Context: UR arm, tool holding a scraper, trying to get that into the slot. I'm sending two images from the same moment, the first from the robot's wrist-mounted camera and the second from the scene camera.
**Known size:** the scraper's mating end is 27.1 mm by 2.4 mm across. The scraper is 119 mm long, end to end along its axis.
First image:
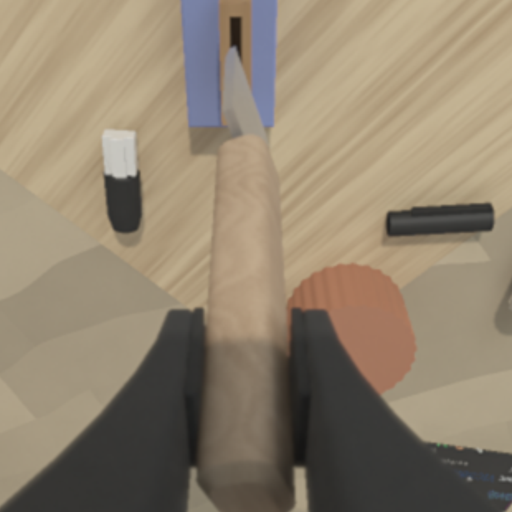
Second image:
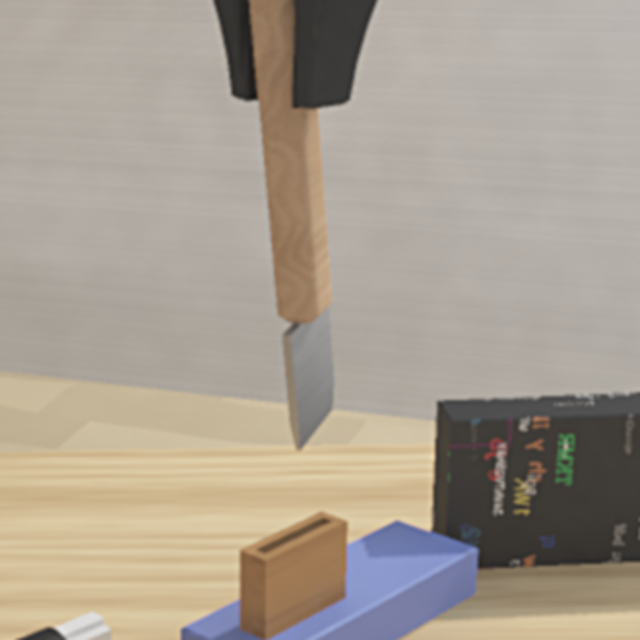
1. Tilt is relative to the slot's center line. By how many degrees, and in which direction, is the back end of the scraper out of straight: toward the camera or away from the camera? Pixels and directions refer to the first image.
7.5°, away from the camera
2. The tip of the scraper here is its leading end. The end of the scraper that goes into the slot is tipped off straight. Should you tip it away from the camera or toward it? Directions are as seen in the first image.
away
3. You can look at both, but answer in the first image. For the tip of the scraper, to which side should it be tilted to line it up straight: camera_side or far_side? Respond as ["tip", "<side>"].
["tip", "far_side"]
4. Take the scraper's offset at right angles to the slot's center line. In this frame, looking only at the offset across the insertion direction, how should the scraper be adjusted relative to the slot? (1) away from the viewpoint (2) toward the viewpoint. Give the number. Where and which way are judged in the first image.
1
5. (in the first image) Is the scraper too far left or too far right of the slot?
right
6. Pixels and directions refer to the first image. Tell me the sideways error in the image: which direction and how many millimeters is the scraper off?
Right, 3.7 mm
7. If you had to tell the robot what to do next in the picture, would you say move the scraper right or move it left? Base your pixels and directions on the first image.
I'd say move it left.
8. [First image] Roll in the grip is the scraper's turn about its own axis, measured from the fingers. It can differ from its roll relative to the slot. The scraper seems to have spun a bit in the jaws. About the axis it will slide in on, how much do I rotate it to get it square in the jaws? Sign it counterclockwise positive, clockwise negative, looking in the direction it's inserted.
-19.3°
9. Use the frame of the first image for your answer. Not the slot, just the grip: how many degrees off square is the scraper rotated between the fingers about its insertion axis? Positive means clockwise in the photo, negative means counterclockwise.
-19.3°
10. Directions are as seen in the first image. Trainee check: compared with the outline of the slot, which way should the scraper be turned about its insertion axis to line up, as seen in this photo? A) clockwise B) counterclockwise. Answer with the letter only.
A
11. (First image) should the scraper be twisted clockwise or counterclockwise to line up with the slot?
clockwise
